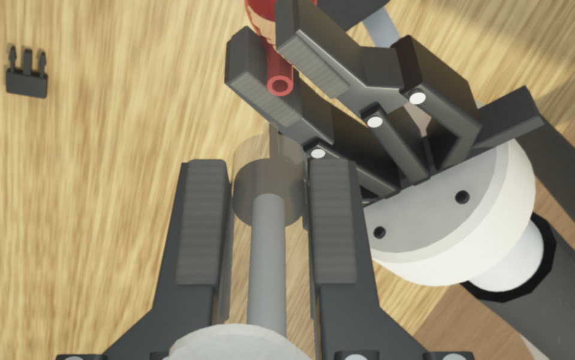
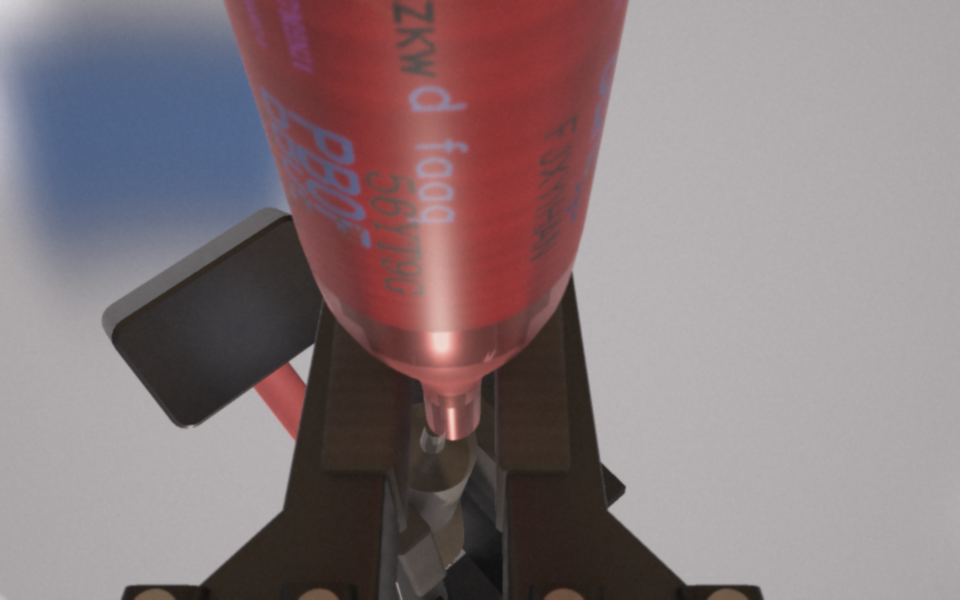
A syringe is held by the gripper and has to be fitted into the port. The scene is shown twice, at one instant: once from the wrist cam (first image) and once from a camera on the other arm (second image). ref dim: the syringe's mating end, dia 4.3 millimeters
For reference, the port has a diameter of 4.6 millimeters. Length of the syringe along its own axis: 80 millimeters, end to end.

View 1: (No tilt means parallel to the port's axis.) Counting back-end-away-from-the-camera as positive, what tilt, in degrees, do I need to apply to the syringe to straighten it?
8 degrees
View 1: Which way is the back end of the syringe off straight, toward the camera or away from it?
Toward the camera, by 8°.
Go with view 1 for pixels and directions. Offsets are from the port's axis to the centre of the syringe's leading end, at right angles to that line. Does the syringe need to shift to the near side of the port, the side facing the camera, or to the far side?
far
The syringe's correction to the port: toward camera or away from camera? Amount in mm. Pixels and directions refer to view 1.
Away from camera, 7.8 mm.
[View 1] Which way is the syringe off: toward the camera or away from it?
Toward the camera, 7.8 mm.
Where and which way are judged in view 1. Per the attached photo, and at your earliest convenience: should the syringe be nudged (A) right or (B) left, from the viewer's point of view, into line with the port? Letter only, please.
A
